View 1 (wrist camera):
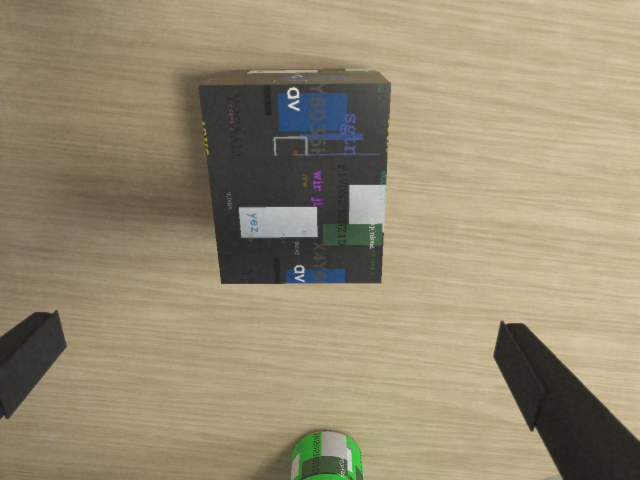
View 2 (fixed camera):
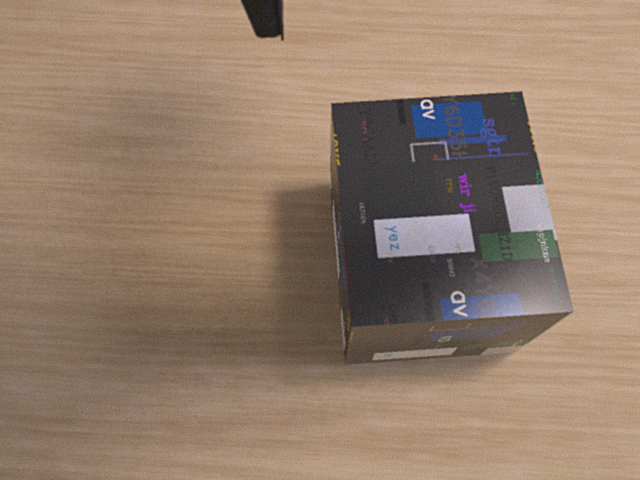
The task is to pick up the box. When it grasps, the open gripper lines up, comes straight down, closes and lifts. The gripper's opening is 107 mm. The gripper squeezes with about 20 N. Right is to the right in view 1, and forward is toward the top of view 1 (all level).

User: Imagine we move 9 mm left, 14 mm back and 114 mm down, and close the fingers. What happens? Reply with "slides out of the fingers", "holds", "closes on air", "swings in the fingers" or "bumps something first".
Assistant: holds

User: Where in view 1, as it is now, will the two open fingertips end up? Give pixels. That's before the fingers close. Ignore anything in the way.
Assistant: (172, 213) and (395, 218)
